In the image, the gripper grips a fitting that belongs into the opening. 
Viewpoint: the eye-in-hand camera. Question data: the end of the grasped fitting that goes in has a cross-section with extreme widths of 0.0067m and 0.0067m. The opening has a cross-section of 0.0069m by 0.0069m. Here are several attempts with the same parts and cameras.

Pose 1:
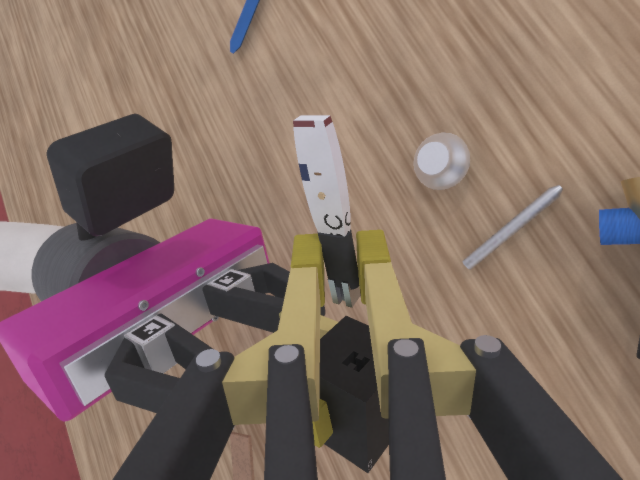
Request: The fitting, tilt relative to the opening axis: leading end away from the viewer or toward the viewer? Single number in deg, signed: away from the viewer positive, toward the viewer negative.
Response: +4
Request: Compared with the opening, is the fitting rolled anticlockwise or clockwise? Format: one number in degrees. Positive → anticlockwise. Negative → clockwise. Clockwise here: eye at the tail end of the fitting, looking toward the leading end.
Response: +8
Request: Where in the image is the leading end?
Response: (347, 298)
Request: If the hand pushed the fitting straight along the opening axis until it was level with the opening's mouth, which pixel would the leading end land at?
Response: (351, 361)

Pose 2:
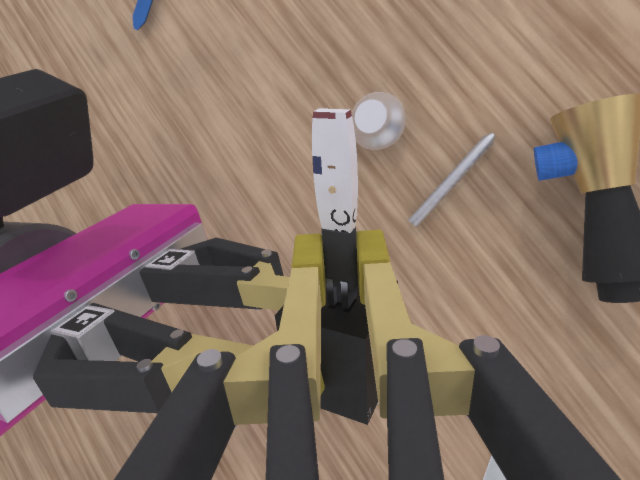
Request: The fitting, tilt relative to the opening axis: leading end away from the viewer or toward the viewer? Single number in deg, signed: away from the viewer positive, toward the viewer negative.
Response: 0
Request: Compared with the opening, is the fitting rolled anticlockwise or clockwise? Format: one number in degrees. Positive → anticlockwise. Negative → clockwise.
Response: 0
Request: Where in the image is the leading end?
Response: (342, 300)
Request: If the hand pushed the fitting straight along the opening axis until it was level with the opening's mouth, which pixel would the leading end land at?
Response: (342, 303)

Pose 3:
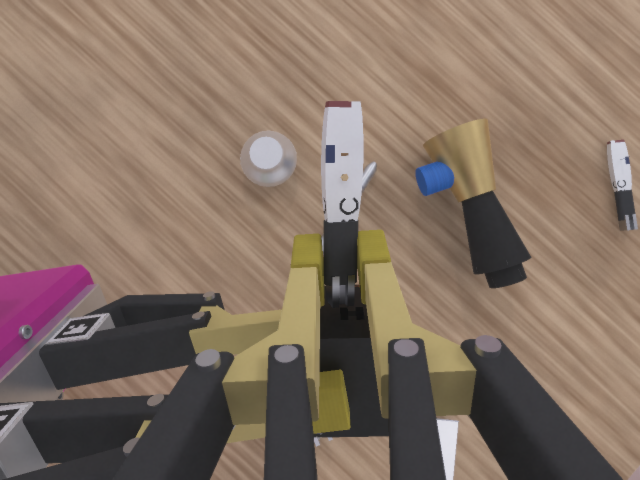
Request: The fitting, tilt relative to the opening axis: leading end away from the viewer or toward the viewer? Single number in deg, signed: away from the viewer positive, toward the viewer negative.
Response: -8
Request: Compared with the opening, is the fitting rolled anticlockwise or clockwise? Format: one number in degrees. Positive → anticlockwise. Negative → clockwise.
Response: +16
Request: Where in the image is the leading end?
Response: (339, 302)
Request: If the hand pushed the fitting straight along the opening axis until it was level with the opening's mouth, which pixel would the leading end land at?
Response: (339, 309)
